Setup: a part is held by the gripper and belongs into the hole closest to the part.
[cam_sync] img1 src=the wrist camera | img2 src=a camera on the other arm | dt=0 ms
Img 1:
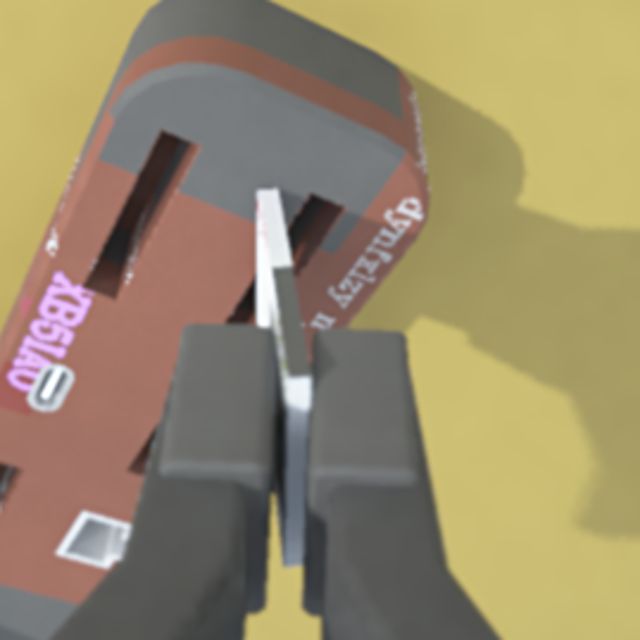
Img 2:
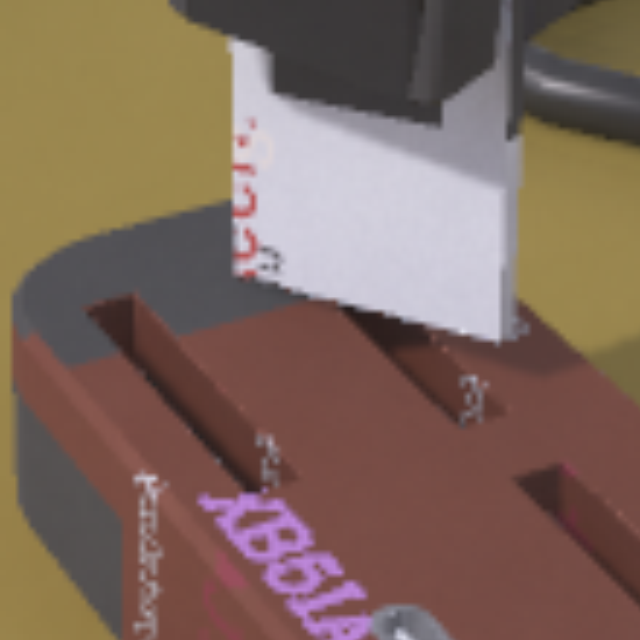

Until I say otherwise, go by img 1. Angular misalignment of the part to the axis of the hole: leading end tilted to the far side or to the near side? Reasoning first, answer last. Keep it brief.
If it were straight, the part would be seen about 43° from end-on
It's seen about 35° from end-on
Its back end leans 43 - 35 = 8° to the near side, so its leading end points to the far side
Answer: far side
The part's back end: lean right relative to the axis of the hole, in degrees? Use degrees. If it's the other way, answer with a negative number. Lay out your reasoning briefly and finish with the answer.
Leading end at (267, 278)
30 mm back along its center line: (294, 463)
If it were straight, that would be at (251, 496)
The difference has a component of 40.3 px right
At about 10.79 px/mm, that's 40.3 / 10.79 = 3.7 mm
Its back end leans asin(3.7 / 30) = 7° that way, so its leading end points left
Answer: 7
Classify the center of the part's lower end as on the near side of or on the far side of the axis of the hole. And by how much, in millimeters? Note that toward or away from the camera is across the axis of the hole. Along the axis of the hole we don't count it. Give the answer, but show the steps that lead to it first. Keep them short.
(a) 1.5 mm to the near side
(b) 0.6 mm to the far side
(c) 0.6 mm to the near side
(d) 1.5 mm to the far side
Img 1: leading end at (267, 278), hole at (276, 276)
Img 2: leading end at (370, 305), hole at (392, 328)
Let g be the gap along the axis, d the offset away from img 1's camera, and s the offset to the right in img 1
s ≈ -1.1 mm
In img 1 it looks 0.3 mm out along the axis: 0.68 g + 0.73 d + 0.01 s = 0.3
In img 2 it looks 1.6 mm out along the axis: 0.83 g - 0.3 d + 0.47 s = 1.6
Solving: g = 2.0 mm, d = -1.5 mm
Answer: a
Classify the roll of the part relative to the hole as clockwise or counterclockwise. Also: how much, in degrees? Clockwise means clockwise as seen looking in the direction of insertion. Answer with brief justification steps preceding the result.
Across its leading end, its midline runs from (258, 278) to (276, 278)
Matched to the hole, that would run from (259, 275) to (275, 281)
So it's rolled about 25° counterclockwise
Answer: 25° counterclockwise
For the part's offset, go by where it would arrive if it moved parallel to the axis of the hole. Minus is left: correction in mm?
1.1 mm
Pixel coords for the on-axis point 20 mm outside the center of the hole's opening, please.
(268, 406)
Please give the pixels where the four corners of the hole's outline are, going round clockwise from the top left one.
(311, 193), (345, 208), (246, 347), (216, 336)
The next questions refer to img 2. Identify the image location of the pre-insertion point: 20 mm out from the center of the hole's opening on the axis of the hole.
(412, 94)
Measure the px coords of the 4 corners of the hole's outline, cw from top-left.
(283, 252), (329, 240), (509, 411), (460, 426)
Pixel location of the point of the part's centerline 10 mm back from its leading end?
(371, 179)
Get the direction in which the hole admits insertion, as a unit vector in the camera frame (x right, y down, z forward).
[-0.04, 0.76, 0.65]
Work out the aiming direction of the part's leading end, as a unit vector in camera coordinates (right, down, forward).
[0.01, 0.87, 0.49]
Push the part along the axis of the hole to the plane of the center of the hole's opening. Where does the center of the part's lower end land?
(368, 328)
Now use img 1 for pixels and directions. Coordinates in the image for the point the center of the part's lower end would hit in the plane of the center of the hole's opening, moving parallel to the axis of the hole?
(267, 266)
